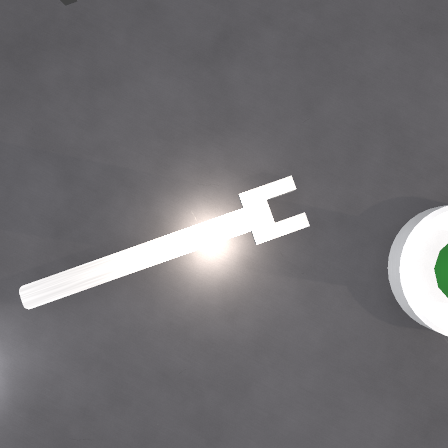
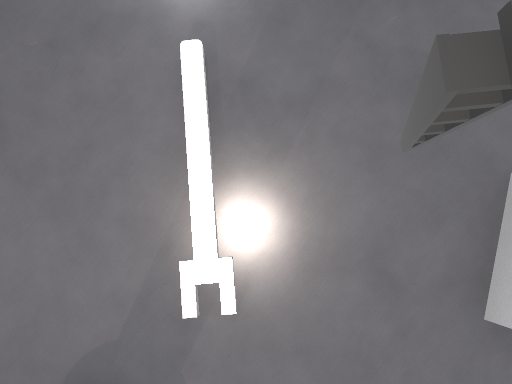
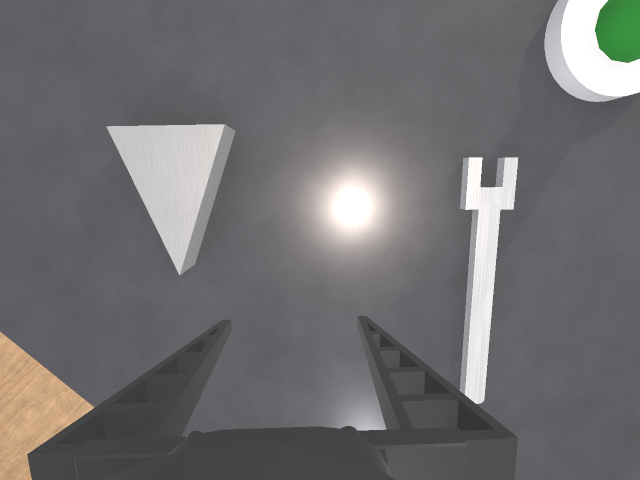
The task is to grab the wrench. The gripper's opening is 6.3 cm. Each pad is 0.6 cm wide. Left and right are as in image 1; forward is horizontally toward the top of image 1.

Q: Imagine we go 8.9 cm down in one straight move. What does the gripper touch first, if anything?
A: Nothing
